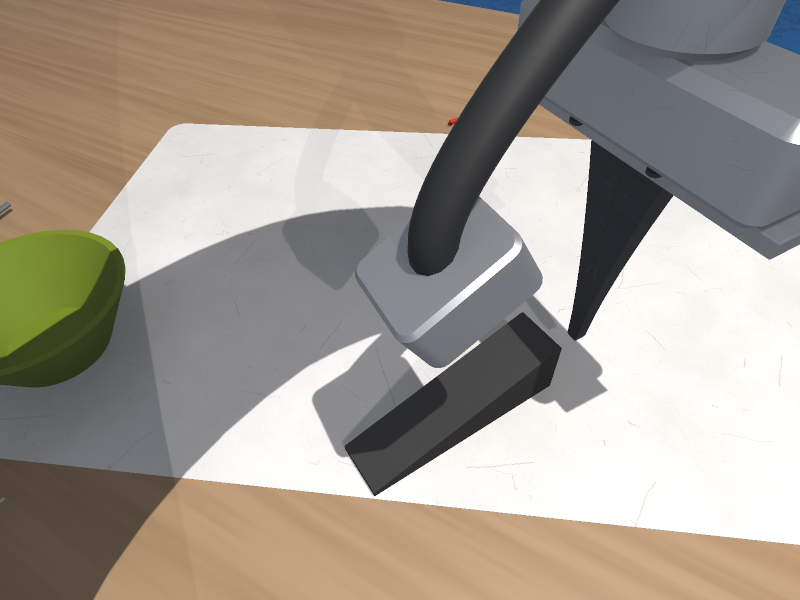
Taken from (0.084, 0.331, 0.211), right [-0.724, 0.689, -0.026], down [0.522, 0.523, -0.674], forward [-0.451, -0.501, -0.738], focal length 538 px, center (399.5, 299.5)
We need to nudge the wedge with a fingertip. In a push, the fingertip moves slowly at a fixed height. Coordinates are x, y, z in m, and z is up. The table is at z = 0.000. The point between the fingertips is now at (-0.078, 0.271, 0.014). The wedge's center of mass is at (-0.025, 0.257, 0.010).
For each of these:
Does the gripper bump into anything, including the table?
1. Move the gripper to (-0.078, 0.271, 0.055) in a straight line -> No
